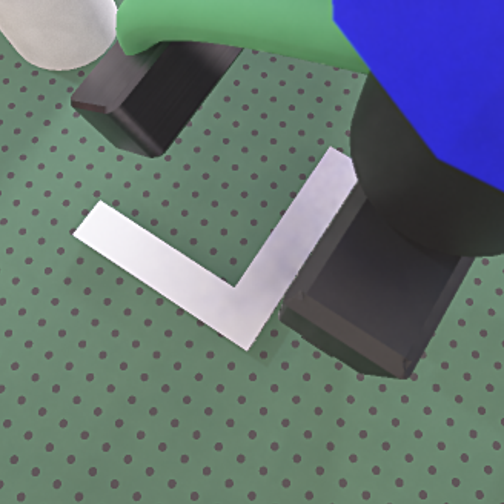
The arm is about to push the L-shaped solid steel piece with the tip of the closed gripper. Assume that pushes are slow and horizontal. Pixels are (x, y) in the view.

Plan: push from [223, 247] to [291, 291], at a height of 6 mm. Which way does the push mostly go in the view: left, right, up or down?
right

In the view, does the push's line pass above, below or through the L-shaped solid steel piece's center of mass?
Through it

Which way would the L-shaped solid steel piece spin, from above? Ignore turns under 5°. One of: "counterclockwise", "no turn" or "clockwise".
no turn
